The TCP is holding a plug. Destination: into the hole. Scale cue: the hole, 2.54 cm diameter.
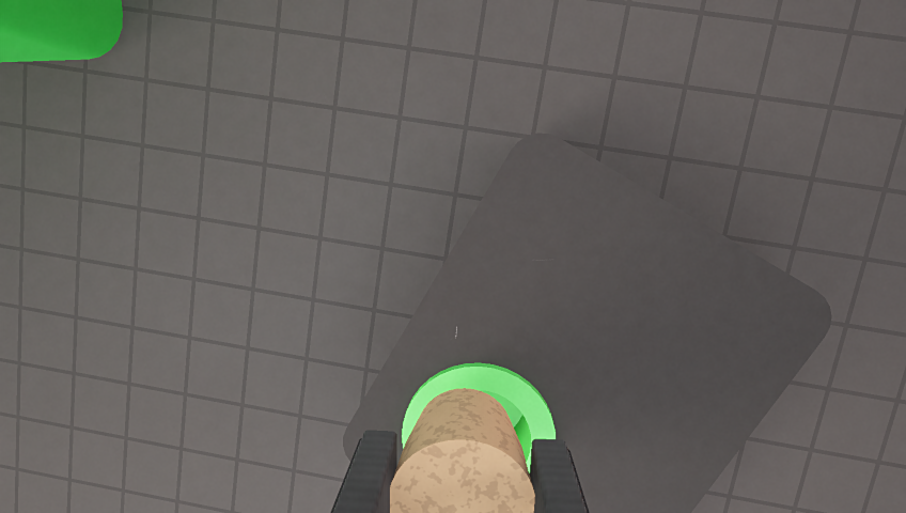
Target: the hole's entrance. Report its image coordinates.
(477, 440)
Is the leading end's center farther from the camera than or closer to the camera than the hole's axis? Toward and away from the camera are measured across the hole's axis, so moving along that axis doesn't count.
Closer
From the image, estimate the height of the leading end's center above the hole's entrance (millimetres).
8.1 mm
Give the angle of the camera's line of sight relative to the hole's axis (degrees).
28°
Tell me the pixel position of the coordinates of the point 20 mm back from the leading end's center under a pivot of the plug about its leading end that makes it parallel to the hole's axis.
(457, 484)
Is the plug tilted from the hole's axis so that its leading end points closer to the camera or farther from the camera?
Closer
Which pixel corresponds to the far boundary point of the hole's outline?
(473, 488)
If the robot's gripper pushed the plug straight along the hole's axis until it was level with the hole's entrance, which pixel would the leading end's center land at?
(466, 415)
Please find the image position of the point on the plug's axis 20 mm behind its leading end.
(462, 491)
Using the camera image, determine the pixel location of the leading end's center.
(464, 431)
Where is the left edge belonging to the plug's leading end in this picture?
(417, 427)
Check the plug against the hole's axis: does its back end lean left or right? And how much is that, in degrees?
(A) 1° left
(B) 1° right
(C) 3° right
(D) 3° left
C
